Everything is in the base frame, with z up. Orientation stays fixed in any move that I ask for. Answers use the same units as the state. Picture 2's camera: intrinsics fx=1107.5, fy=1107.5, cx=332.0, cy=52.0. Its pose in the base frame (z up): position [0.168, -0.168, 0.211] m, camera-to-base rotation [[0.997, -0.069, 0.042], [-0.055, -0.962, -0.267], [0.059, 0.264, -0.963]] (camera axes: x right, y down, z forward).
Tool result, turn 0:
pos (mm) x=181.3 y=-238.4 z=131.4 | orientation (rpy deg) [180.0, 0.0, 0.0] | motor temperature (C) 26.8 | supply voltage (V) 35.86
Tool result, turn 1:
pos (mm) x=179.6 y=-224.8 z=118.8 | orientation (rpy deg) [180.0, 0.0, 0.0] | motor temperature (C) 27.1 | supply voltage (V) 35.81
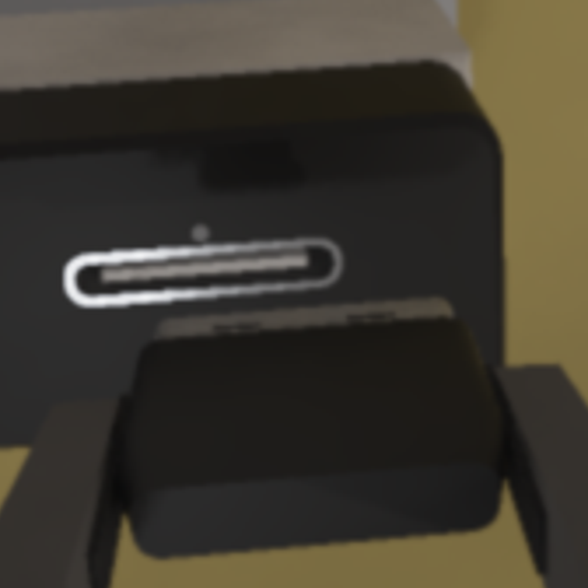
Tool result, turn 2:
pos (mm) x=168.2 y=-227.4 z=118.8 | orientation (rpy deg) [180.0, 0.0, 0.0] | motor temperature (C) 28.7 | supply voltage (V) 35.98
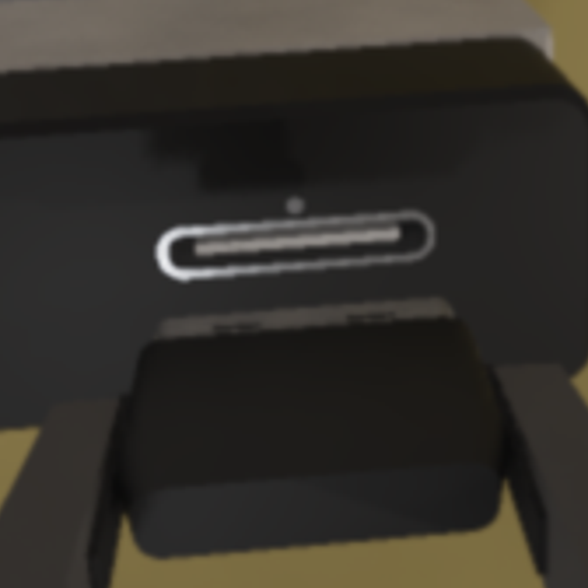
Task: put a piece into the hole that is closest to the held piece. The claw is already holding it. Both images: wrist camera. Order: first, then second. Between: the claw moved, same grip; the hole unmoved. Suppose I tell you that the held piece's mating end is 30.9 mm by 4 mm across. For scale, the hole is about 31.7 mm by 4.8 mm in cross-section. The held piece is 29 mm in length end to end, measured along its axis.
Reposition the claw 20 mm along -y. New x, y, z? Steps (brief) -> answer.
Now at x=168.2 y=-227.4 z=118.8
Move by x=0.0 y=-20.0 z=0.0
x: 168.2 + 0.0 = 168.2
y: -227.4 - 20.0 = -247.4
z: 118.8 + 0.0 = 118.8
Answer: x=168.2 y=-247.4 z=118.8
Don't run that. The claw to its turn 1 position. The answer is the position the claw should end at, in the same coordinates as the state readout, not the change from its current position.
x=179.6 y=-224.8 z=118.8
